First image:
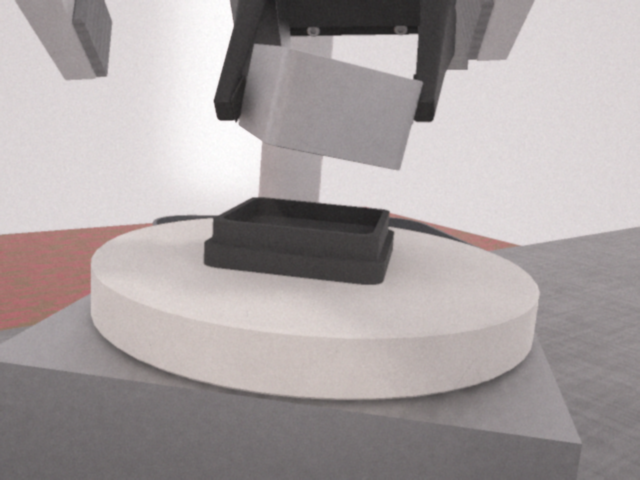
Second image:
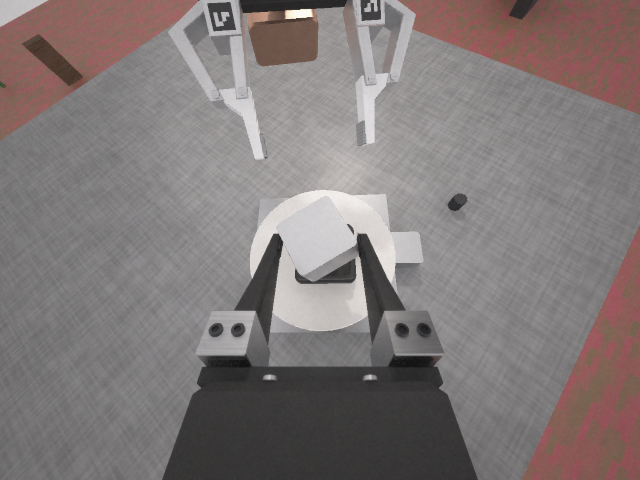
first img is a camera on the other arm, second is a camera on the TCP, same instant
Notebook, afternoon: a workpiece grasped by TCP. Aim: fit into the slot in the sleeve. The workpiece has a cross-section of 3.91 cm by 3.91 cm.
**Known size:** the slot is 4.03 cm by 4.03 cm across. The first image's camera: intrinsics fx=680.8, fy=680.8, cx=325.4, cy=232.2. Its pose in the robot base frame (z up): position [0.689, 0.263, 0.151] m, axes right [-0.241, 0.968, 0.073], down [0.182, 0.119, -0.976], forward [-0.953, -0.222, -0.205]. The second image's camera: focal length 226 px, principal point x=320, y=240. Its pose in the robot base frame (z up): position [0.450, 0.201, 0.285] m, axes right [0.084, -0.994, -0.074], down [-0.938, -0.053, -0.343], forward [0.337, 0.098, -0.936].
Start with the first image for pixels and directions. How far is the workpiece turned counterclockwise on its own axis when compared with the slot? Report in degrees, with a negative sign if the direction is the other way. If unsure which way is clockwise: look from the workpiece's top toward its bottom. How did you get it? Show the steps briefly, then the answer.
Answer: Across its bottom, its midline runs from x=248, y=133 to x=376, y=159
Matched to the slot, that would run from x=249, y=130 to x=382, y=163
So it's rolled about 28° counterclockwise
Answer: +28

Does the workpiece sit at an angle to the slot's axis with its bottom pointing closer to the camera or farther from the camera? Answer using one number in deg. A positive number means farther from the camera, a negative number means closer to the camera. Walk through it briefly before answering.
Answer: If it were straight, the workpiece would be seen about 85° from end-on
It's seen about 85° from end-on
Its top leans 85 - 85 = 0°
Answer: 0

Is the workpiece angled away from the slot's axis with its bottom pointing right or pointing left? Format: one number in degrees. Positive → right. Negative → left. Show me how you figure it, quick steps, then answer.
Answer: Bottom at x=315, y=146
20 mm back along its center line: x=331, y=76
If it were straight, that would be at x=320, y=74
The difference has a component of 11.4 px right
At about 3.6 px/mm, that's 11.4 / 3.6 = 3.2 mm
Its top leans asin(3.2 / 20) = 9° that way, so its bottom points left
Answer: -9

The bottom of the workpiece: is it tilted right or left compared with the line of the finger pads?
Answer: Left

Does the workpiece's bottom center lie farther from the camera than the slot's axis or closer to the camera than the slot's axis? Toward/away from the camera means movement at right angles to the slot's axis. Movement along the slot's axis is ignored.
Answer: Farther

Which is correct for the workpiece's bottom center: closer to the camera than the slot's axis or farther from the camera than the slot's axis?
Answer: Farther

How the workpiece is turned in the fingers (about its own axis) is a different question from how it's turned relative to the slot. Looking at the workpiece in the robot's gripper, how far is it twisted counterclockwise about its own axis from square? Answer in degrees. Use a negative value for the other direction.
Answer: +28
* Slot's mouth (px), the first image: x=308, y=214
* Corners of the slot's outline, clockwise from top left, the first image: x=218, y=219, x=258, y=197, x=384, y=209, x=372, y=235
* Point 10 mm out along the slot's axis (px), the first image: x=310, y=179
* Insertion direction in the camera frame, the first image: [-0.07, 0.98, 0.20]
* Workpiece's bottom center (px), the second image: x=323, y=245
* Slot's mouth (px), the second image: x=324, y=250
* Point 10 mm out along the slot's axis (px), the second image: x=324, y=246
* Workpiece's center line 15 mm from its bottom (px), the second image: x=317, y=238
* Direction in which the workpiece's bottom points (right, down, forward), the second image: [0.23, 0.32, 0.92]
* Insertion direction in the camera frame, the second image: [0.07, 0.34, 0.94]
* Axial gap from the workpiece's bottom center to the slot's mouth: 19.1 mm
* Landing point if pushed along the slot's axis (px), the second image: x=324, y=253
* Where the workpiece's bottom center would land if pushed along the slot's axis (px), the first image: x=310, y=212

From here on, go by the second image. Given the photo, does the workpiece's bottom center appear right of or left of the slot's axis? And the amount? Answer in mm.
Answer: 0.6 mm left

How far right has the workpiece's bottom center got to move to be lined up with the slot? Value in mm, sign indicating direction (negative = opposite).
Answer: +0.6

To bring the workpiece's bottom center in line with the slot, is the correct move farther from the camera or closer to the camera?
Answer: Farther

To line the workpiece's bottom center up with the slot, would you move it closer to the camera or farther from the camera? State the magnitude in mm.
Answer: 2.2 mm farther
